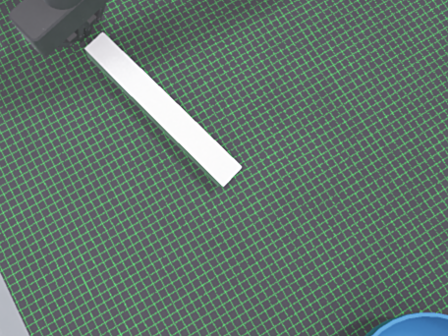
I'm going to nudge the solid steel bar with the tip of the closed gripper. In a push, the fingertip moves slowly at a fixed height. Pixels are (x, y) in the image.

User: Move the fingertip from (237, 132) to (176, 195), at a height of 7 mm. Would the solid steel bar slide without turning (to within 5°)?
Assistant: No.
